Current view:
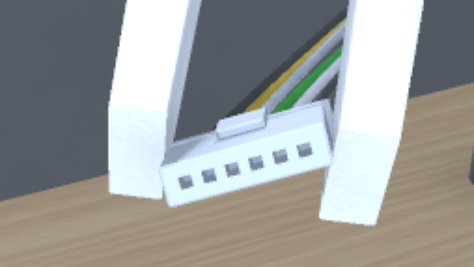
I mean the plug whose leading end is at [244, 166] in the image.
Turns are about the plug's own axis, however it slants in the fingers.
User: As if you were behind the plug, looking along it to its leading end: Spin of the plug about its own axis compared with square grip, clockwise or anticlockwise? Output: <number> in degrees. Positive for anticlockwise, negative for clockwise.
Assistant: -22
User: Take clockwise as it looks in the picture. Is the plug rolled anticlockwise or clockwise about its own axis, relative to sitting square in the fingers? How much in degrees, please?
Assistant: 22 degrees anticlockwise
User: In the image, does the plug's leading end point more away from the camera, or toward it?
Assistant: toward
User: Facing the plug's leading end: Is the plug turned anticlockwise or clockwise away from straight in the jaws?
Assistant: anticlockwise
